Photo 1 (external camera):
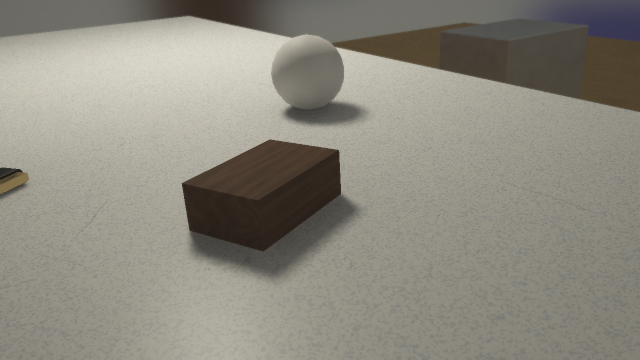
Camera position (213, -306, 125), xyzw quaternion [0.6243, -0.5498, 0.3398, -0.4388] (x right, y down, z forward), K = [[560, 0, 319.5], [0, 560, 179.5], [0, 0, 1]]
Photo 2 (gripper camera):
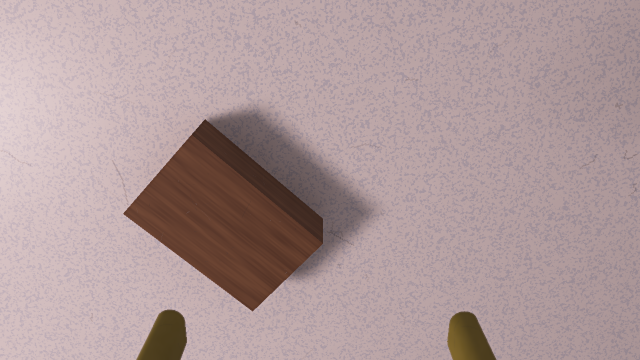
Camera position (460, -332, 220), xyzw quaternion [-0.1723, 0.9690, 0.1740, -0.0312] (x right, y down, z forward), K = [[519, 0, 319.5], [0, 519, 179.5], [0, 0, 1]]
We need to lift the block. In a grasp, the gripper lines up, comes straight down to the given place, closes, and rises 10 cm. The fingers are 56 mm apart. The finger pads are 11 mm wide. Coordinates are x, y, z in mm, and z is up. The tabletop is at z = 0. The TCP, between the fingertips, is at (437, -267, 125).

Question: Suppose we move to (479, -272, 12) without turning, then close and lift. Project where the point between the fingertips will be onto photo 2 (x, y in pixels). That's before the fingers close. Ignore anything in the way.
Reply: (226, 117)

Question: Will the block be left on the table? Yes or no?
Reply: Yes
